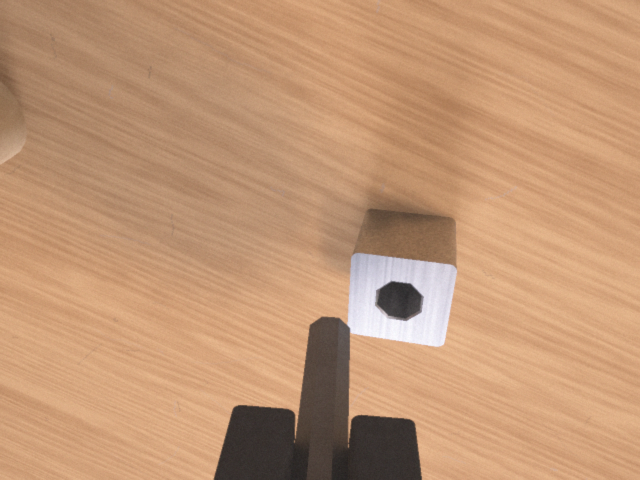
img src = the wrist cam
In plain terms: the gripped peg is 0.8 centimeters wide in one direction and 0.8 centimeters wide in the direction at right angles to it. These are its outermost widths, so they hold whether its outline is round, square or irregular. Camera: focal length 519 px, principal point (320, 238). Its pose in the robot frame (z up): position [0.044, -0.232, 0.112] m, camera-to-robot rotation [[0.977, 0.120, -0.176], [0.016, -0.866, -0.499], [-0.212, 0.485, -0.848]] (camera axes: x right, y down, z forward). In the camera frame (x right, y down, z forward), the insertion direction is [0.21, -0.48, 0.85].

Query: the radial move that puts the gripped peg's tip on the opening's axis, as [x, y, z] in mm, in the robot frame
[12.6, 0.9, 0.0]
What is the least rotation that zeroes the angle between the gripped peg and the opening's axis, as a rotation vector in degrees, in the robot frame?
[1, -9, 0]
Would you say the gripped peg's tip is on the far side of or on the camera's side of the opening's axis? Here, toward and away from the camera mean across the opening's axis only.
Far side
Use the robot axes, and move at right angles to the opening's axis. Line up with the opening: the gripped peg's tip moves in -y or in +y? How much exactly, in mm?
+y, 1 mm
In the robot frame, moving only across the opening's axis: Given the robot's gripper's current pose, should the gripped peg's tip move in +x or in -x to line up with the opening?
+x
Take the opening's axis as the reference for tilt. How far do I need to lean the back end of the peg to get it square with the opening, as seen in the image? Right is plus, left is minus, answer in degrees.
-8°
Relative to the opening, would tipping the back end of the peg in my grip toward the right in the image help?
No
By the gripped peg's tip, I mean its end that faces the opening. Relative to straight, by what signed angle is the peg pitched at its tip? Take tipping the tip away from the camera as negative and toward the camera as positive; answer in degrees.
-2°
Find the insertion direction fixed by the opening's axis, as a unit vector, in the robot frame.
[0.00, 0.00, -1.00]
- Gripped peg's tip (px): (329, 333)
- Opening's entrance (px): (398, 301)
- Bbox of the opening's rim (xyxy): [377, 282, 421, 319]
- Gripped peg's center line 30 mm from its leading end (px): (320, 462)
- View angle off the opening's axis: 36°
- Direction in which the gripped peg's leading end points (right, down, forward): [0.06, -0.48, 0.87]
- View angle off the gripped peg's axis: 39°
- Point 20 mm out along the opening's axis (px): (389, 366)
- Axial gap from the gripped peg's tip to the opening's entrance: 12 mm
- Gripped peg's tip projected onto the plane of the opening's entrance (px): (340, 296)
